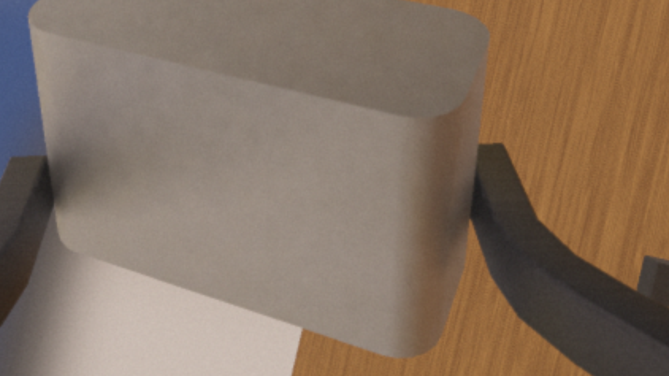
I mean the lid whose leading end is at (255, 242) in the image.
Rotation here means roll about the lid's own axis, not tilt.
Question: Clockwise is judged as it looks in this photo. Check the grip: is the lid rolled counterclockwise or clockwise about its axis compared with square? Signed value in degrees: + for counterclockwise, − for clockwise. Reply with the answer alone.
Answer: -23
